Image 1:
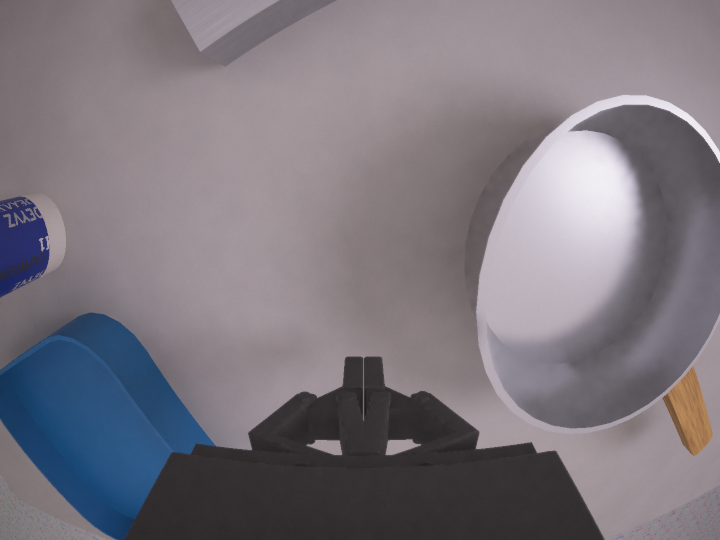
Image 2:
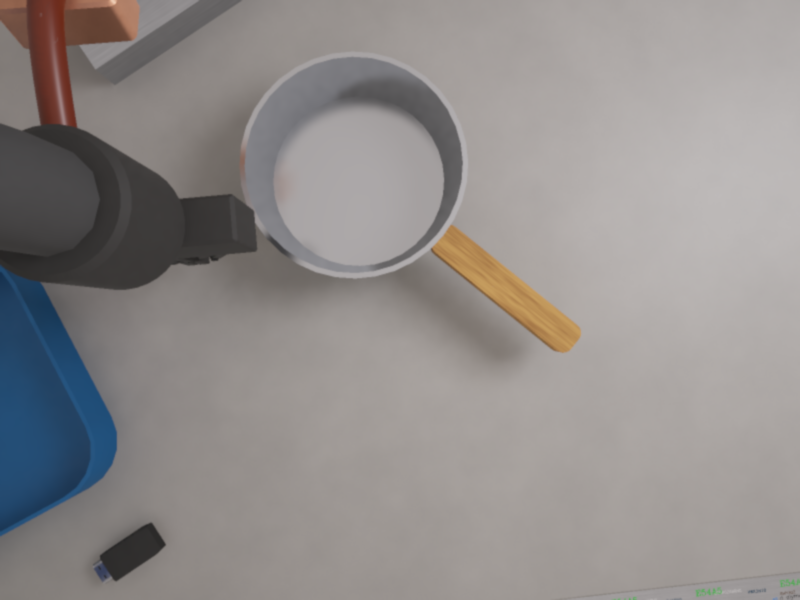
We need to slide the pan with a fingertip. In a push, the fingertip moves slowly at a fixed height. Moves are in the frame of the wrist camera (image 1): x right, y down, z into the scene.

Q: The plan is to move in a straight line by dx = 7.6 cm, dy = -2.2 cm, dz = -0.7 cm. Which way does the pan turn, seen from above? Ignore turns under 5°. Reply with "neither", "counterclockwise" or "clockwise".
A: neither
